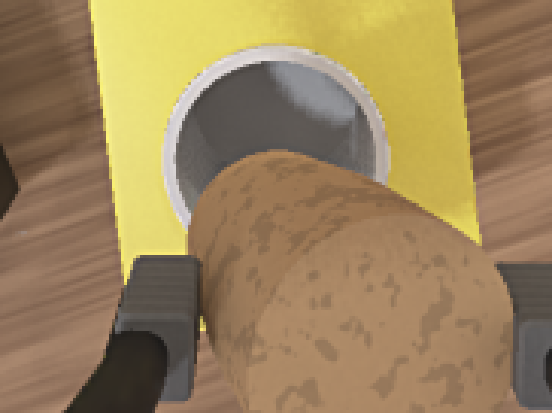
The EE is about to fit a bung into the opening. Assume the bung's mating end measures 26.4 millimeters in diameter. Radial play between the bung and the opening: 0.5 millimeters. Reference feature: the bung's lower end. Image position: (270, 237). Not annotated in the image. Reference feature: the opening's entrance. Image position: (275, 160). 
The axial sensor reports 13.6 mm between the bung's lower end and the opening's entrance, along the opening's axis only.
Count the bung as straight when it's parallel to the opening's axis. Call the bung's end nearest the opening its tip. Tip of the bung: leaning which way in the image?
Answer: Left

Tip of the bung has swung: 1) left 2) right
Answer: 1

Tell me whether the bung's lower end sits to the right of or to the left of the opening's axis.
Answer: Left

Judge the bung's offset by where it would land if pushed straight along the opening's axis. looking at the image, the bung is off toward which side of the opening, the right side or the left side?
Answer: the left side

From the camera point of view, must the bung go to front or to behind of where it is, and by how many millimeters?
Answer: To front, 5.2 mm

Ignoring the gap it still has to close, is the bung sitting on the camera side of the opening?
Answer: No
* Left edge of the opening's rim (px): (174, 162)
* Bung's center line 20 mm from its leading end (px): (330, 301)
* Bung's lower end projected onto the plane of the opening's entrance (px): (269, 198)
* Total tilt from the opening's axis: 18.8°
